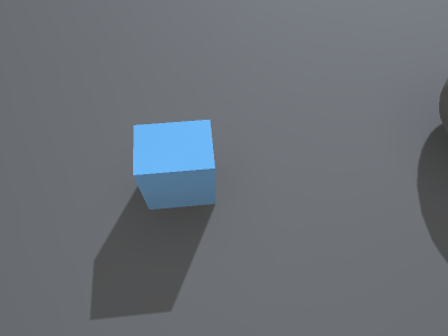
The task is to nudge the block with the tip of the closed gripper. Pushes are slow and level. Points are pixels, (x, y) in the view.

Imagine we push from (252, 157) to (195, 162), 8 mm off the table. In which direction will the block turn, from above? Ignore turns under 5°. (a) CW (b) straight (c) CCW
c
